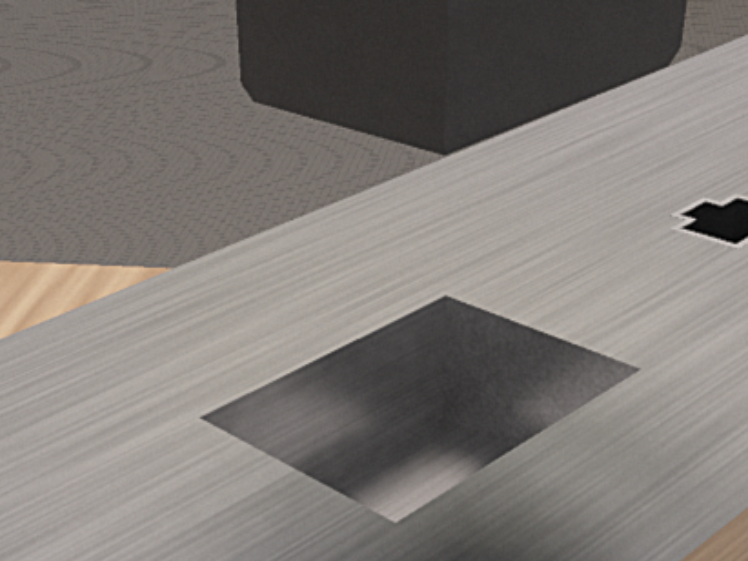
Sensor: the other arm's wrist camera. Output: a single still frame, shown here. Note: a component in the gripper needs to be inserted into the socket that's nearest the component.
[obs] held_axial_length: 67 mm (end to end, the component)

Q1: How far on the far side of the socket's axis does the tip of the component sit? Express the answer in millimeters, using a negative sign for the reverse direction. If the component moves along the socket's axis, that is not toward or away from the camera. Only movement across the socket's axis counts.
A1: 5.9
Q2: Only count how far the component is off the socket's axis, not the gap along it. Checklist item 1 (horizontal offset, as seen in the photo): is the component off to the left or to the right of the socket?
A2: Right
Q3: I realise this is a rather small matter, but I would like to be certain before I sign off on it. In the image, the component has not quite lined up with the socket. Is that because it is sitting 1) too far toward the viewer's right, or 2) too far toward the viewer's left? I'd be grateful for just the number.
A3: 1
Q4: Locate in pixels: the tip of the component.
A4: (465, 84)
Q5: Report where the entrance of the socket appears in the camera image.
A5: (424, 393)
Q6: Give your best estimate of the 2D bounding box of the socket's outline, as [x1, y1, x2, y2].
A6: [199, 295, 641, 522]
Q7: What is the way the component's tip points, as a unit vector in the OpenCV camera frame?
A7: [0.03, 0.81, 0.58]
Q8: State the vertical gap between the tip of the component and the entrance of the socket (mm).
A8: 25.8
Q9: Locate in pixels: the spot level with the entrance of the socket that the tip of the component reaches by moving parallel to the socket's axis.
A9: (457, 362)
